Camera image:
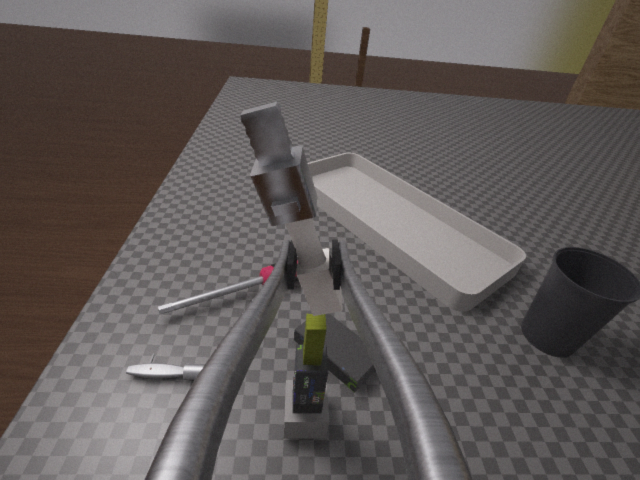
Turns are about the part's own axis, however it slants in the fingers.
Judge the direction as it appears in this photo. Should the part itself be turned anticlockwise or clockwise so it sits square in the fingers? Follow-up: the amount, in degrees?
1° anticlockwise
